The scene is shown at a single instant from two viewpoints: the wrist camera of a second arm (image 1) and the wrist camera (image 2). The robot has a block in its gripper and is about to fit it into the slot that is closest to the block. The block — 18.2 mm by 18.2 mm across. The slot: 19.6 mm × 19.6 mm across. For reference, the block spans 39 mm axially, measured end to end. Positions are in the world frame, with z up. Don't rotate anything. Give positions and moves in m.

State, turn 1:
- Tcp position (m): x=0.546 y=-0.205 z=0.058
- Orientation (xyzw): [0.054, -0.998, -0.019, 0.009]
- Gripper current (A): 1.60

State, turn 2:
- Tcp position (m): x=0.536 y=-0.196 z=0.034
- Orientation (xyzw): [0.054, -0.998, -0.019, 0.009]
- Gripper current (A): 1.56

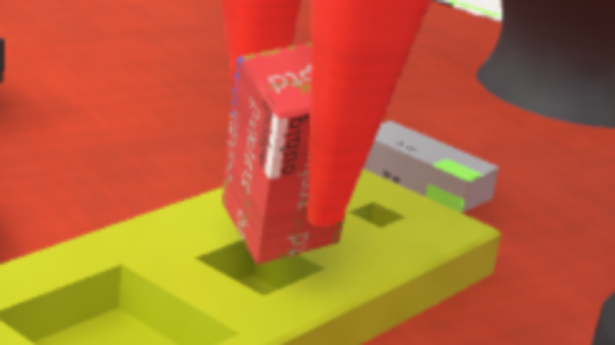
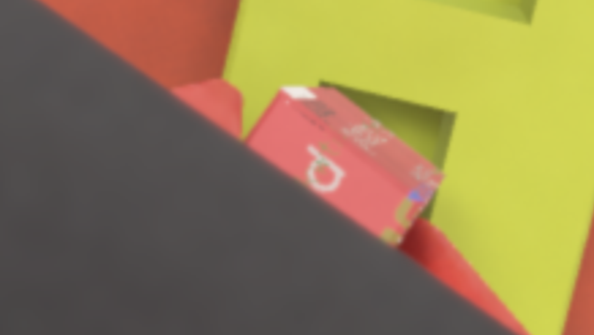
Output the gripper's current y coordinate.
-0.196 m
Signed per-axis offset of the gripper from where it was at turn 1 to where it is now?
x=-0.010 y=0.009 z=-0.024
